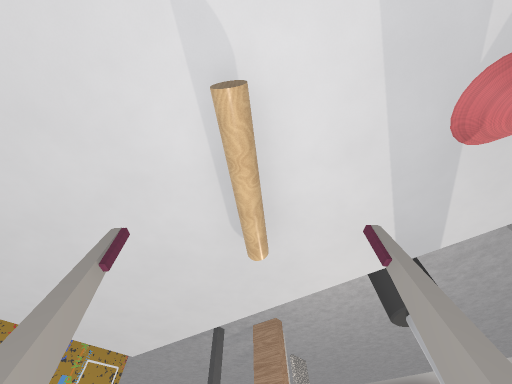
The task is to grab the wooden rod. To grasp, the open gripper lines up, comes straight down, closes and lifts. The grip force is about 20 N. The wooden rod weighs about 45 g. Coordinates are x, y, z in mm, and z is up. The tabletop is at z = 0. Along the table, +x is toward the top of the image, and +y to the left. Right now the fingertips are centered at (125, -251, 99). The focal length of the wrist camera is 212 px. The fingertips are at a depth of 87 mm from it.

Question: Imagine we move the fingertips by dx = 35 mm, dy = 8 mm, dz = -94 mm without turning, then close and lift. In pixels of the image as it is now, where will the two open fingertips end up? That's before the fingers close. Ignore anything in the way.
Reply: (161, 86) and (307, 88)

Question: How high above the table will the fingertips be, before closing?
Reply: 5 mm

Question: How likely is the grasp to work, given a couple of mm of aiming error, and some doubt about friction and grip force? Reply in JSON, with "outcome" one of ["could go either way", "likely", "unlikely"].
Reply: {"outcome": "likely"}

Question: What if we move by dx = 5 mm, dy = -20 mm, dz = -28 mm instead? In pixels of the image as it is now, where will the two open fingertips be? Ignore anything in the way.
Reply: (192, 180) and (382, 180)

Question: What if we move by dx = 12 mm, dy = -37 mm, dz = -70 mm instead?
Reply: (230, 133) and (378, 133)

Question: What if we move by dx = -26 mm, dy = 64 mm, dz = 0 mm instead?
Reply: (11, 272) and (217, 268)

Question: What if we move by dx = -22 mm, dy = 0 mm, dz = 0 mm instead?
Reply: (146, 263) and (349, 260)
